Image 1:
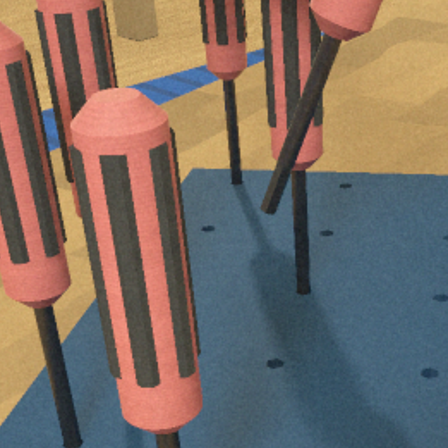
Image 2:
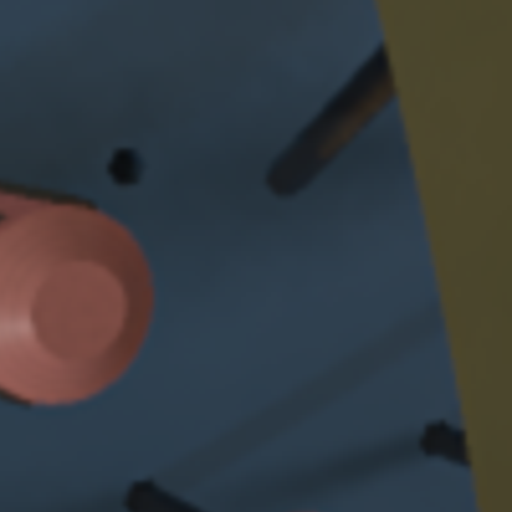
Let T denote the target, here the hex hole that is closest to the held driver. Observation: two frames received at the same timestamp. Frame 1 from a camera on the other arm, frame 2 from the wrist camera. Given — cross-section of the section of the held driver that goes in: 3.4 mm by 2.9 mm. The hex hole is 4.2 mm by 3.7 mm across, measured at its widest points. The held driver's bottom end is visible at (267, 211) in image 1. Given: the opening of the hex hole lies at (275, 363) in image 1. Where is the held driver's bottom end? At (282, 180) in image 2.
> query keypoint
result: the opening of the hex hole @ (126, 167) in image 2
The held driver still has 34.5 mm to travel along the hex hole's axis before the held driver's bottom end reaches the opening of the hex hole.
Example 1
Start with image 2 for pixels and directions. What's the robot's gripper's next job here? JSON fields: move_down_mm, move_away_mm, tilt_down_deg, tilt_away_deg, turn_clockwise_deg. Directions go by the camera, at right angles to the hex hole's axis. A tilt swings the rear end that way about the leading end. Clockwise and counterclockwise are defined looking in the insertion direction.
{"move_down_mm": 0.6, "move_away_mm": 0.1, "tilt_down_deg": 21, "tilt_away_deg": 9, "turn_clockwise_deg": -4}
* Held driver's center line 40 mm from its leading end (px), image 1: (345, 4)
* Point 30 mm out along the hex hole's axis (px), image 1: (266, 232)
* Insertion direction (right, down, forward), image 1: [0.05, 0.81, 0.59]
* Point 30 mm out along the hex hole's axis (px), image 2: (258, 184)
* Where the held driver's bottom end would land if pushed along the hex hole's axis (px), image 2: (127, 160)
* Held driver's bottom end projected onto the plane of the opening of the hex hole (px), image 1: (277, 364)
